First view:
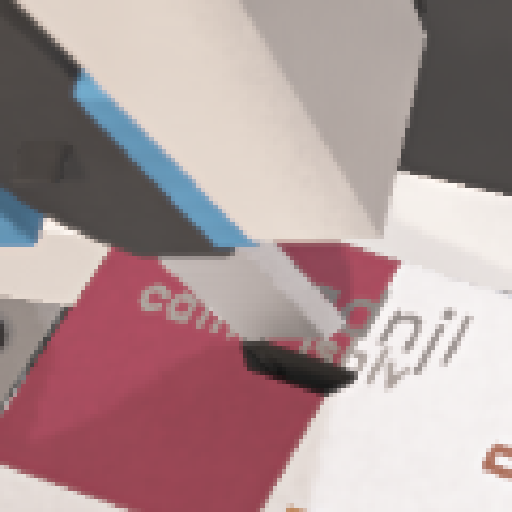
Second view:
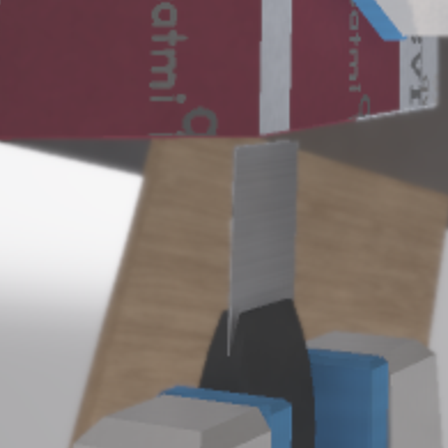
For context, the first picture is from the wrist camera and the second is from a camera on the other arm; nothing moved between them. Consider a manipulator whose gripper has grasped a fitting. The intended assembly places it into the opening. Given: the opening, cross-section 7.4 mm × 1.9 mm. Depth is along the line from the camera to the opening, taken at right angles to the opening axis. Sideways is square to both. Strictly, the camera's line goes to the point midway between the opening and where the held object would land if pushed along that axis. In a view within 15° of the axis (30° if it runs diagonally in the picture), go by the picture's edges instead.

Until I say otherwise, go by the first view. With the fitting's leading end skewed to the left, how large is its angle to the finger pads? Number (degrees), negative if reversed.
0
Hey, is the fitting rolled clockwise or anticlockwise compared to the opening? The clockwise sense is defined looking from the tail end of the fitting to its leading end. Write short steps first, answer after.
Across its leading end, its midline runs from [285, 340] to [289, 322]
Matched to the opening, that would run from [282, 340] to [292, 323]
So it's rolled about 18° anticlockwise
Answer: anticlockwise
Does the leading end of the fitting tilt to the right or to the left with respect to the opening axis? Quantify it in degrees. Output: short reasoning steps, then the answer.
Leading end at [287, 331]
20 mm back along its center line: [123, 164]
If it were straight, that would be at [125, 163]
The difference has a component of 2.8 px to the left
At about 23.2 px/mm, that's 2.8 / 23.2 = 0.1 mm
Its tail end leans asin(0.1 / 20) = 0° that way
Answer: 0°
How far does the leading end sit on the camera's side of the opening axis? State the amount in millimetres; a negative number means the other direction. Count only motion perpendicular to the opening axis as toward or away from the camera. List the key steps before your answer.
The first view: leading end at [287, 331], opening at [295, 368]
The second view: leading end at [262, 144], opening at [249, 123]
Let g be the gap along the axis, d the offset away from the first view's camera, and s the offset to the right in the first view
s ≈ 1.1 mm
In the first view it looks 1.8 mm out along the axis: 0.52 g + 0.85 d - 0.01 s = 1.8
In the second view it looks 1.7 mm out along the axis: 1.0 g + 0.06 d = 1.7
Solving: g = 1.6 mm, d = 1.1 mm
Answer: -1.1
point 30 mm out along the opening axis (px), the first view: [29, 102]
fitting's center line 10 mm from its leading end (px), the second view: [259, 273]
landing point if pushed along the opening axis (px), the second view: [263, 123]
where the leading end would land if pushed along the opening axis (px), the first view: [298, 342]
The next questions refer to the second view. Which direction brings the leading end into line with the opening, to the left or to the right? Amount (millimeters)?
1.0 mm left
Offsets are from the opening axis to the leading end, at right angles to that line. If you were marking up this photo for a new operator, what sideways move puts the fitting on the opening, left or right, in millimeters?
Left, 1.0 mm
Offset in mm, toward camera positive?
1.2 mm
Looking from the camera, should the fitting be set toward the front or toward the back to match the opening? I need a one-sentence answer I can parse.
It should be set toward the back.
